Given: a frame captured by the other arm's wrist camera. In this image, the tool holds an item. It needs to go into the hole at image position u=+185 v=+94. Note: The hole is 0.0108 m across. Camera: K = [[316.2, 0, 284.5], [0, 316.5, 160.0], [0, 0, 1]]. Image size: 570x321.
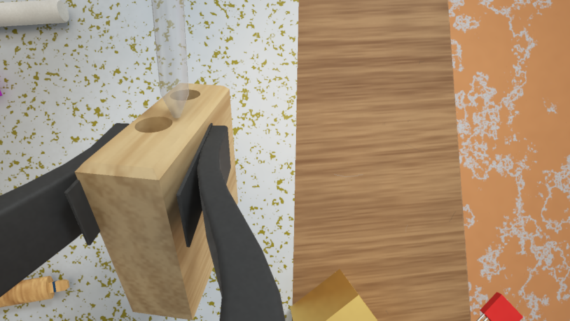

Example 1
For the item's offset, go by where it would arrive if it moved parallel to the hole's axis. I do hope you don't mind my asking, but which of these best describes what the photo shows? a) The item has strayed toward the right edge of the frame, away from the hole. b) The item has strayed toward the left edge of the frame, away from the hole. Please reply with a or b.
b
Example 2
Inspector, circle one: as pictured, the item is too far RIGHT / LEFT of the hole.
Left
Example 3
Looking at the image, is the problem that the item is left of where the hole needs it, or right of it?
It's left of it.
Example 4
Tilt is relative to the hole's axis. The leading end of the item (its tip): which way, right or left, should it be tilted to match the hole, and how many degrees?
Right, 5.2°
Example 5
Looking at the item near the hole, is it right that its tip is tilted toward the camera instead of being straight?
Yes
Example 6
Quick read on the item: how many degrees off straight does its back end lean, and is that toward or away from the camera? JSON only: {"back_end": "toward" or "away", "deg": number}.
{"back_end": "away", "deg": 7.3}
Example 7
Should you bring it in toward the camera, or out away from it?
Out away from it
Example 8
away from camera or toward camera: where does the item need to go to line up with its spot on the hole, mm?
away from camera, 21.3 mm
